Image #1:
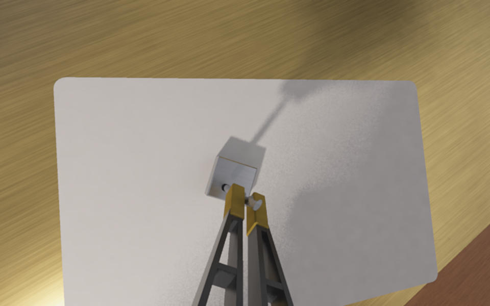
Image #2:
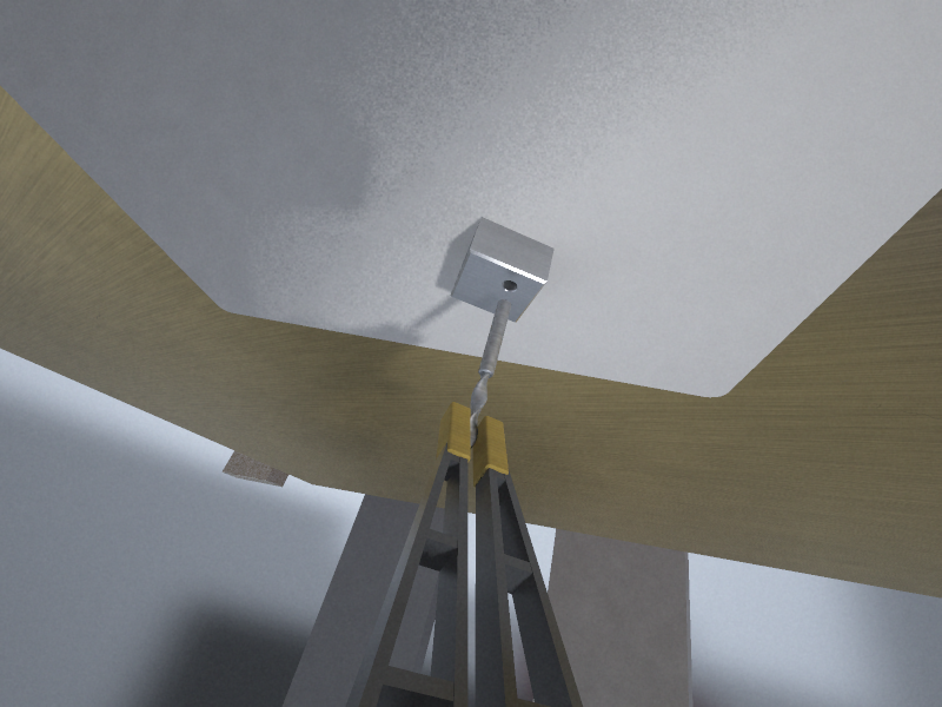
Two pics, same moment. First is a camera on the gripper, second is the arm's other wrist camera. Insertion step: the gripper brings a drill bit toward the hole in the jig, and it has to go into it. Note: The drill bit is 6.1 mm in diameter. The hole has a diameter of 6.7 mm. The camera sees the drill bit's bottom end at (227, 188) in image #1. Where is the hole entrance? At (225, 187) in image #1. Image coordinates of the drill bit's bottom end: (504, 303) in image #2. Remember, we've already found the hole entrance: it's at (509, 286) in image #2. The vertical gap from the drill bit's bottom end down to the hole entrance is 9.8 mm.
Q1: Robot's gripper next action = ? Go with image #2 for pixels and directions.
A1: It's lined up and straight, so guide it straight in.
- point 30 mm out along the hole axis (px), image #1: (232, 190)
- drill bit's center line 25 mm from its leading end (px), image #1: (233, 191)
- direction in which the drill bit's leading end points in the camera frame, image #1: [-0.24, 0.05, 0.97]
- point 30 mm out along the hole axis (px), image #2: (494, 340)
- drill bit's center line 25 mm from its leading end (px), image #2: (492, 349)
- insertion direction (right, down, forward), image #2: [0.25, -0.82, 0.51]
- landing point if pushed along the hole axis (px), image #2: (509, 286)
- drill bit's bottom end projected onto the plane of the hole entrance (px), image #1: (225, 187)
